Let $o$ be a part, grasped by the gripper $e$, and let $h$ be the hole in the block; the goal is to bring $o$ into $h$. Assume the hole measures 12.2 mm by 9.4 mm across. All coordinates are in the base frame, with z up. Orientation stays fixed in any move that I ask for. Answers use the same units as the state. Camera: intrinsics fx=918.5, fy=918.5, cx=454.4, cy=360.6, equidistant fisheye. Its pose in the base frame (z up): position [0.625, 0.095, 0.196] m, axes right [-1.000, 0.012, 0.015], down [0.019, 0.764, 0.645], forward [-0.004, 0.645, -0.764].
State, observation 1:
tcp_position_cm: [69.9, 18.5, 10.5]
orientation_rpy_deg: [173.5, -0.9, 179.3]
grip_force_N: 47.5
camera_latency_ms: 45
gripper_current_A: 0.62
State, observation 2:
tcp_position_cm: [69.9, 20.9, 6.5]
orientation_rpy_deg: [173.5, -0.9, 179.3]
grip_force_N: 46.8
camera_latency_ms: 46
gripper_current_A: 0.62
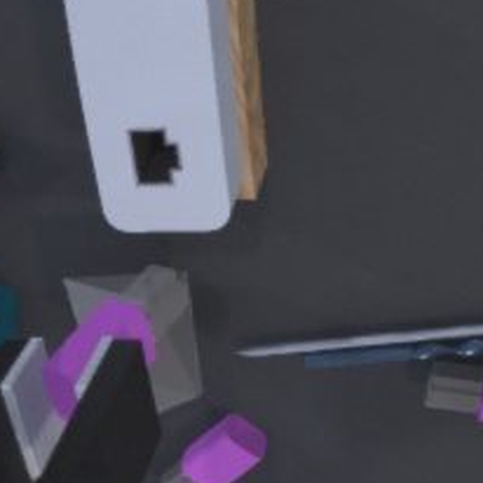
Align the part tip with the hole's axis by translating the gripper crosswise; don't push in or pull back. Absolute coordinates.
[69.7, 17.7, 6.5]
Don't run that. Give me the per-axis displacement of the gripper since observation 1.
[0.0, 2.4, -4.0]
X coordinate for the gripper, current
69.9 cm
